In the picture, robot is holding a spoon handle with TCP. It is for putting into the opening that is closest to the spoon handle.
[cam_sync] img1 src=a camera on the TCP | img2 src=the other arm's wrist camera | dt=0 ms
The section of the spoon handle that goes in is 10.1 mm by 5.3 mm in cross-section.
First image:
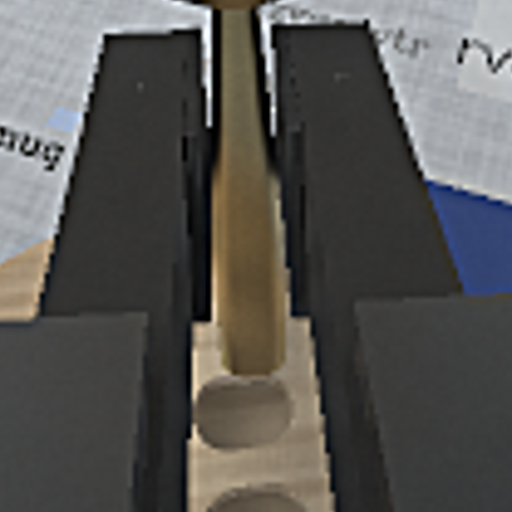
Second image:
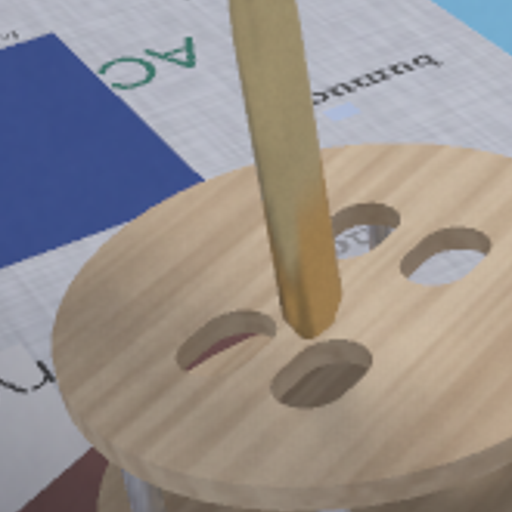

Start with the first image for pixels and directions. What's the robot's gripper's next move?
Roll the spoon handle 5° counterclockwise, as seen from its tail end. Shift the spoon handle 3 mm to the near side. Then guide it straight in.

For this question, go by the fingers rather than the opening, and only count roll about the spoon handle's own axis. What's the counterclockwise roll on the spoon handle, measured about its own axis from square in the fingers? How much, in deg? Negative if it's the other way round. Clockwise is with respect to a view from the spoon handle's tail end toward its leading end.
0

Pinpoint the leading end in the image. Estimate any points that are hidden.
(253, 367)

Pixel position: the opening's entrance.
(242, 410)

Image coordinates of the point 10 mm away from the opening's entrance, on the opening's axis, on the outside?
(240, 388)

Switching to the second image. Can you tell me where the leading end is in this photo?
(316, 327)

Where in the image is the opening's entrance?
(321, 373)

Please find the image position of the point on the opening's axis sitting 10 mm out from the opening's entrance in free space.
(312, 318)

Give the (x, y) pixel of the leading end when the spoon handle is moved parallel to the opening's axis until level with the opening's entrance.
(326, 387)

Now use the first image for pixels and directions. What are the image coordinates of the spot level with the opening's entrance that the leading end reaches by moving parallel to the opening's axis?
(254, 391)
